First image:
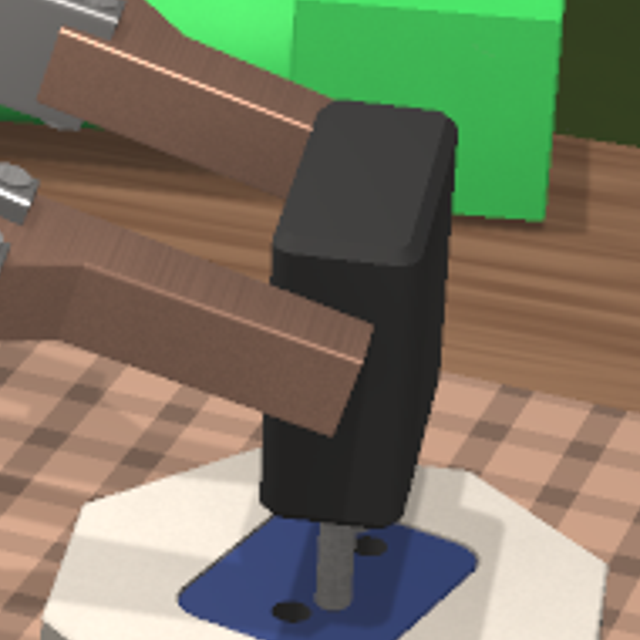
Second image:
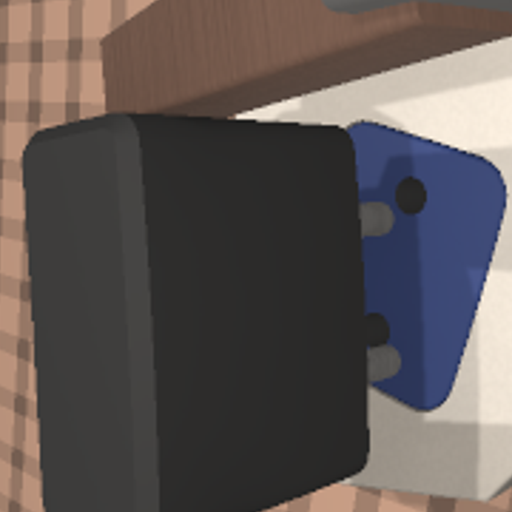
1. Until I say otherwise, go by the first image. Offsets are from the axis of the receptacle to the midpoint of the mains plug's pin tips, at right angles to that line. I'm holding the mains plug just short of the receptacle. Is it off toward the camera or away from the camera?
It's off away from the camera.

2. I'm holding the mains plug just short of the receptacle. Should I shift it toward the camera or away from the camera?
I should shift it toward the camera.

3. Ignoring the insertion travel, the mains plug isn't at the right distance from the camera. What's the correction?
Bring it closer to the camera.

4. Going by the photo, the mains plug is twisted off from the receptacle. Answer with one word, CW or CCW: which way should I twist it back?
CW

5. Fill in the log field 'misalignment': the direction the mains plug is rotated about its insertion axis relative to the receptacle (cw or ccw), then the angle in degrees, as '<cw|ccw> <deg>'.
ccw 22

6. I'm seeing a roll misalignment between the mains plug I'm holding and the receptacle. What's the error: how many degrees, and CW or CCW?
22° CCW

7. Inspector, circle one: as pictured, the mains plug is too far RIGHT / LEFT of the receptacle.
Right

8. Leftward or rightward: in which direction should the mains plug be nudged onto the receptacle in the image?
Leftward
